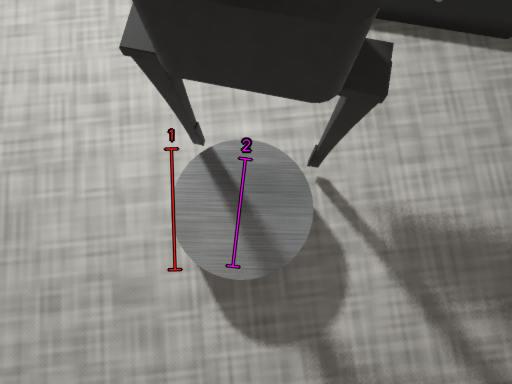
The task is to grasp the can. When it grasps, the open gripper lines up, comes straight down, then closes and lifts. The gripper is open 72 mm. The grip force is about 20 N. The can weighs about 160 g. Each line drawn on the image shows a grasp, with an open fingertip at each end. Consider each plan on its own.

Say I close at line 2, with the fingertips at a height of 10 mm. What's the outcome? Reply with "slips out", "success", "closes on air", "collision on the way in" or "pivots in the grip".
collision on the way in

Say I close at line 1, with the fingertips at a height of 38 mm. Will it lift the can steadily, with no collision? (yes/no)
no
